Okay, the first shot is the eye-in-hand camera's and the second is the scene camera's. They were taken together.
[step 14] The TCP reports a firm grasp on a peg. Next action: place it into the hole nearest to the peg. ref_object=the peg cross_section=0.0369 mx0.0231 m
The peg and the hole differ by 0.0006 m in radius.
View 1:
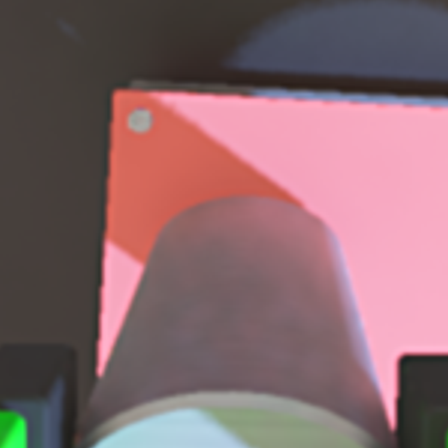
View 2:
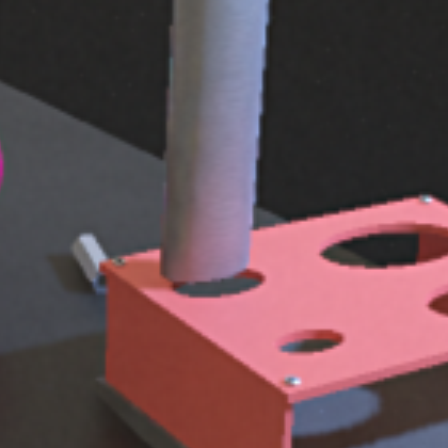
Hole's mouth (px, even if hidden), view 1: [253, 289]
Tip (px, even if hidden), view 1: [247, 254]
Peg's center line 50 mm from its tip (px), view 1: [243, 314]
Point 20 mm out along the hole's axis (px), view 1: [254, 307]
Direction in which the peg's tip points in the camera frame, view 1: [0.06, -0.02, 1.00]
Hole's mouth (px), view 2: [218, 282]
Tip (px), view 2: [204, 269]
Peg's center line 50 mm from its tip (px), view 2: [212, 142]
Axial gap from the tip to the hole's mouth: 0.28 cm
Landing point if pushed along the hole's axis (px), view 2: [204, 276]
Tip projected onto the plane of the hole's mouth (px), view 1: [247, 252]

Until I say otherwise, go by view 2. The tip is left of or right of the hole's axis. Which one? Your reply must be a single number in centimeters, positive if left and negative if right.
0.52

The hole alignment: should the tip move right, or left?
Right

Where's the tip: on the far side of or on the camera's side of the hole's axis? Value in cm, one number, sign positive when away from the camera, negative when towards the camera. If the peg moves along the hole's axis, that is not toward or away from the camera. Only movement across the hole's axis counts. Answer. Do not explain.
0.51

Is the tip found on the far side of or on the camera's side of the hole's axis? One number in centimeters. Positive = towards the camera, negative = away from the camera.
-0.51

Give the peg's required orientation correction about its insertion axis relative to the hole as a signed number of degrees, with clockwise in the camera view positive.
2°

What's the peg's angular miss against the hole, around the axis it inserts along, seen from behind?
2 degrees counterclockwise

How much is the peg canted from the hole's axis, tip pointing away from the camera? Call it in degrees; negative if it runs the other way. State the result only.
3

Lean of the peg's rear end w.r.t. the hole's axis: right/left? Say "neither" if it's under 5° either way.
neither

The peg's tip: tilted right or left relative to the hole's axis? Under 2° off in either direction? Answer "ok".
ok

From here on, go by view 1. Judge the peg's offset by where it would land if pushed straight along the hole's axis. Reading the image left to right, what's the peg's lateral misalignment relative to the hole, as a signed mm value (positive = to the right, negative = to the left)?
-1.1 mm

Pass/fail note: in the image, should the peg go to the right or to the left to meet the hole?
To the right

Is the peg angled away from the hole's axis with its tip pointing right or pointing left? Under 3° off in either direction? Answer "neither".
neither
